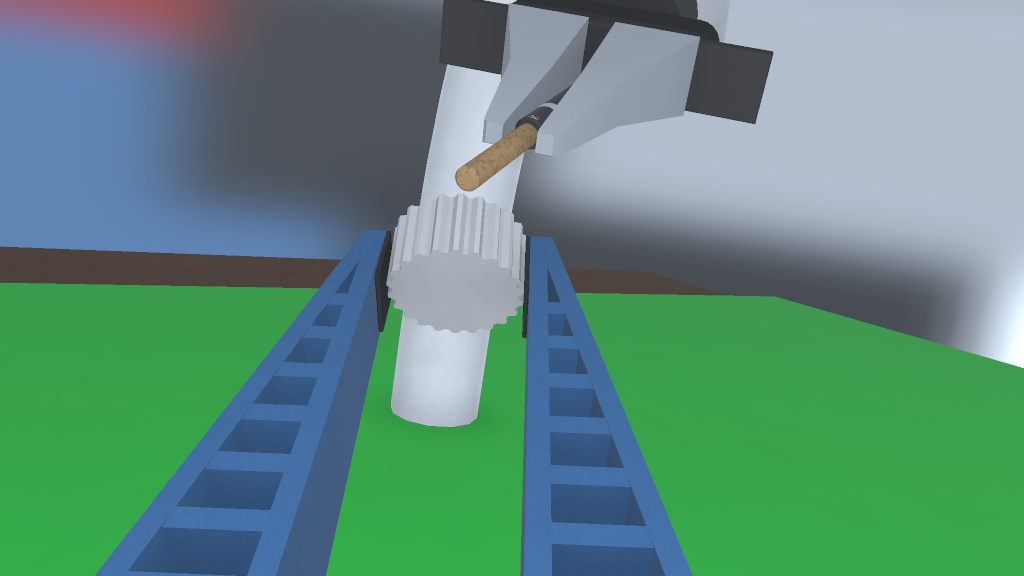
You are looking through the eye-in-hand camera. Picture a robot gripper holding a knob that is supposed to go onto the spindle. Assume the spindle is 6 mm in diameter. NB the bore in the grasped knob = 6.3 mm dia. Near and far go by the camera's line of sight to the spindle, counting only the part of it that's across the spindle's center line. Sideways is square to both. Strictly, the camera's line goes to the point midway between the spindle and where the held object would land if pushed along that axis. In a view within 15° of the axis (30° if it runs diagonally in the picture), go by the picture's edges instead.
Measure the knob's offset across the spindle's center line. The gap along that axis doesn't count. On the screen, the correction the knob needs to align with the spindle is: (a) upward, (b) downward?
(a) upward
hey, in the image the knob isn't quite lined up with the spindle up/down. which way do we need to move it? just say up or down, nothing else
up
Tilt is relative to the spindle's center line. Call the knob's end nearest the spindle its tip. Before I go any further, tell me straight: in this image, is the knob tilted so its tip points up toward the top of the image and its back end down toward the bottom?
Yes
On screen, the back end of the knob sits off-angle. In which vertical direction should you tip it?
Up
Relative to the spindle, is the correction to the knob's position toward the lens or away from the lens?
Away from the lens
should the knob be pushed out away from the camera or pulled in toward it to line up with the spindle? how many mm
pushed out away from the camera, 5.4 mm
